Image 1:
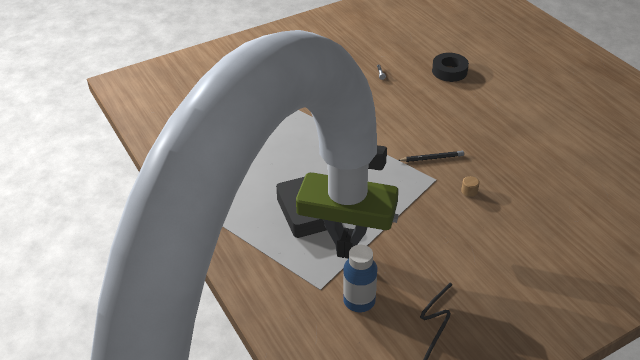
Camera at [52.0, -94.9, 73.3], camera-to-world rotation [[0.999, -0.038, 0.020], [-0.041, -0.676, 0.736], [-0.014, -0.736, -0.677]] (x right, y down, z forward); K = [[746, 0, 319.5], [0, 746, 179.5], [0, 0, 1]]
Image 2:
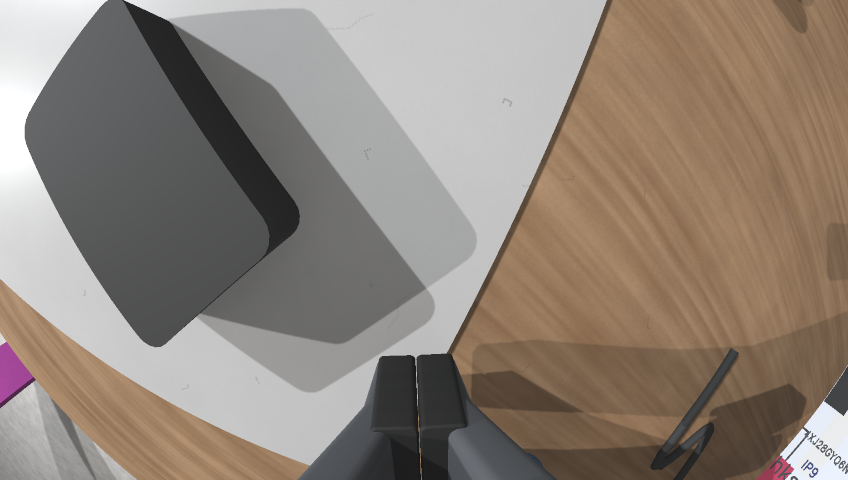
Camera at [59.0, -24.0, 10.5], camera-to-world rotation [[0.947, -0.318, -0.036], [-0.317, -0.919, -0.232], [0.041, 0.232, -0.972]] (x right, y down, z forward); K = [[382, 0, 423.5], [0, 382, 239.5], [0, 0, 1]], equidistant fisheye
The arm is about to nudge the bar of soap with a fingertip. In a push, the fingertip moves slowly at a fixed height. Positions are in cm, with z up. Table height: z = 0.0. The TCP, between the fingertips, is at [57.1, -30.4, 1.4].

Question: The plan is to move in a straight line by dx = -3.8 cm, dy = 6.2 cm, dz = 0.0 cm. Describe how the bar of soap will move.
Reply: It slides along with almost no turn.

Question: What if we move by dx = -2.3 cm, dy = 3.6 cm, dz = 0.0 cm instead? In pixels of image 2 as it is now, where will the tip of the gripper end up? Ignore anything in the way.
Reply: [293, 306]

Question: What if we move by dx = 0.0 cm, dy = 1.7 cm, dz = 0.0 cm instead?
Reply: [396, 342]

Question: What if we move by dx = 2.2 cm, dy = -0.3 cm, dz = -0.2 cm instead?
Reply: [490, 372]

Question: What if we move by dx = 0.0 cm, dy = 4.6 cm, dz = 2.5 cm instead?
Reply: [339, 276]
